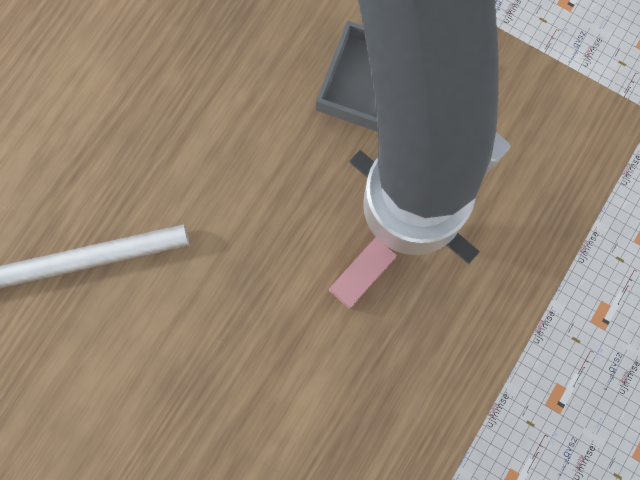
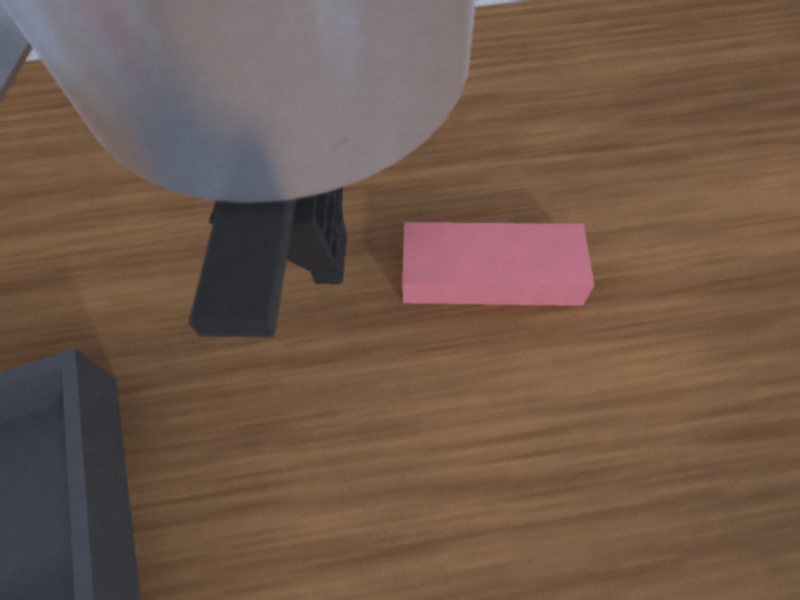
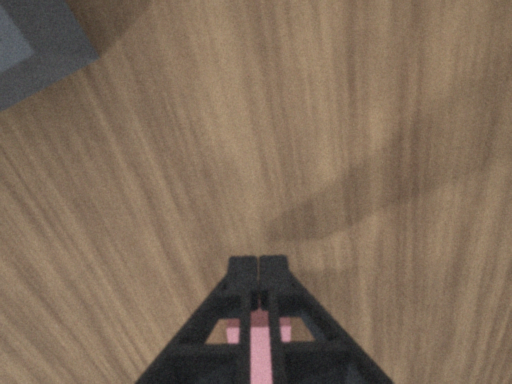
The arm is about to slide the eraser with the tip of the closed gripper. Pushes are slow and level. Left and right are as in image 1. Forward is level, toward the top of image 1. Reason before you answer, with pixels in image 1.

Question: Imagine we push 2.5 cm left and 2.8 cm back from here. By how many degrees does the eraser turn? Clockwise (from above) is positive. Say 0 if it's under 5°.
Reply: Center of mass: (362, 273)
Path: (404, 227) to (376, 258)
The line of the push goes through the center of mass.
That leaves almost no lever to turn it.
Answer: 0
